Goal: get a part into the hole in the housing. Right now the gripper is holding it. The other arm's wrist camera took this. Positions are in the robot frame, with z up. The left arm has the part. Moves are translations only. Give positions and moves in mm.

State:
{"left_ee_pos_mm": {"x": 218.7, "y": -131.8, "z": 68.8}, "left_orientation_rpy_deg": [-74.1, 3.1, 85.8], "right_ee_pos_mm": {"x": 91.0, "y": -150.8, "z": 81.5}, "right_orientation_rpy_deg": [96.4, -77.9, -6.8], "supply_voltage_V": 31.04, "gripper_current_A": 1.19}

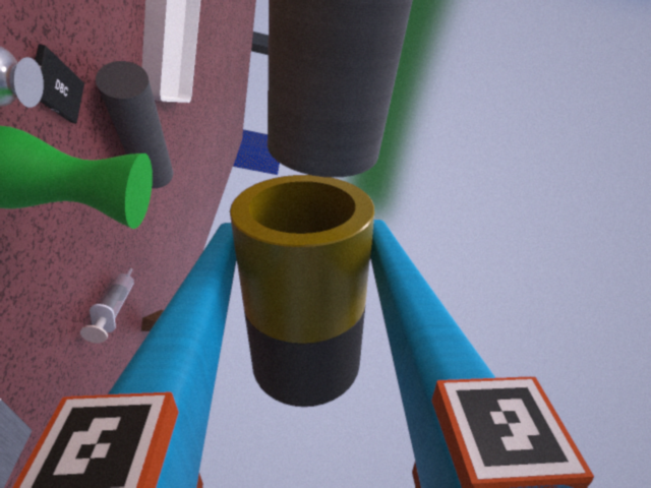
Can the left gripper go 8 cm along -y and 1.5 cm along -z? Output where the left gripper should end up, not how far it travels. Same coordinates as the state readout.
{"x": 218.7, "y": -211.8, "z": 53.8}
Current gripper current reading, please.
1.19 A
